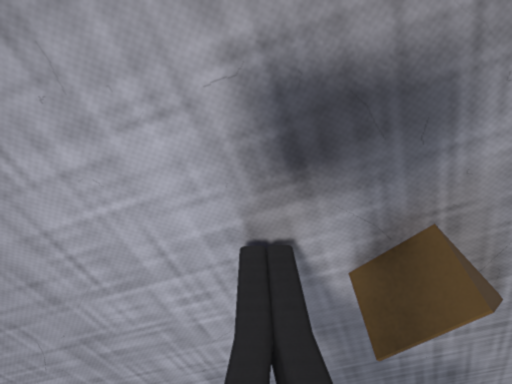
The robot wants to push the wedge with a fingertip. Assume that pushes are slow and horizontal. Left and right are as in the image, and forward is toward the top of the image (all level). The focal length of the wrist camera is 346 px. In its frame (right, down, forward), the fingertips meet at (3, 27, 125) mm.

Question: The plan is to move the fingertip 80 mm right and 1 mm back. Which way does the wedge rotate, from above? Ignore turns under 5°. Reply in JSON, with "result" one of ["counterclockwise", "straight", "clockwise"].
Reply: {"result": "clockwise"}

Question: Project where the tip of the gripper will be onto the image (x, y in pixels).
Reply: (478, 258)
